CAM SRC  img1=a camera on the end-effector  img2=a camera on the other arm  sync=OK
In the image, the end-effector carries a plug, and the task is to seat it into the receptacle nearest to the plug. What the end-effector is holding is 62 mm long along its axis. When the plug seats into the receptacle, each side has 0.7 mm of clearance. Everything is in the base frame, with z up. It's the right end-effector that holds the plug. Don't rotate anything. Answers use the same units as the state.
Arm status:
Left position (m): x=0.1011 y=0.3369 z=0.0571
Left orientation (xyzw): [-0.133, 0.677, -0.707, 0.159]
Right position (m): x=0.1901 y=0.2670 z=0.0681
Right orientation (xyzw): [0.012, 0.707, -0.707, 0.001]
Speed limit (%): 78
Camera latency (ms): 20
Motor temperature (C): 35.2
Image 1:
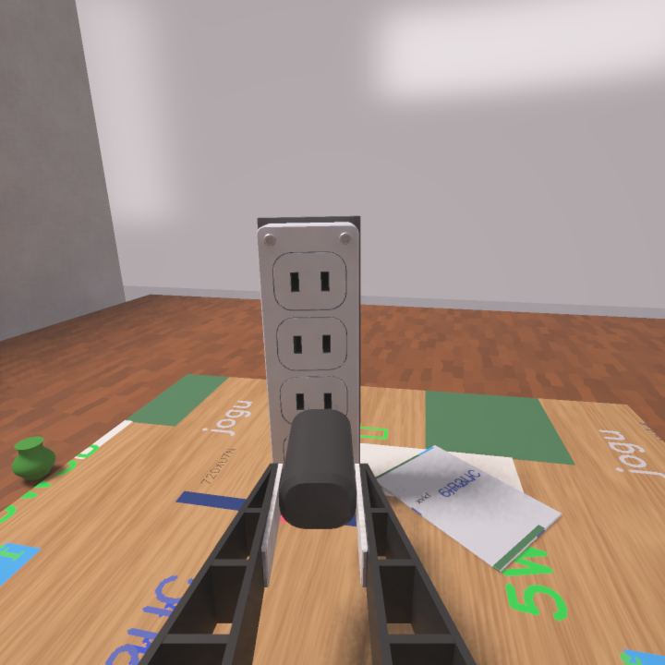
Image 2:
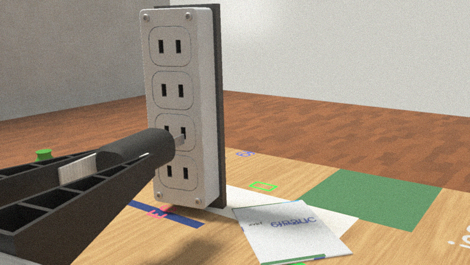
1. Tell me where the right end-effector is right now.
x=0.1901 y=0.2670 z=0.0681
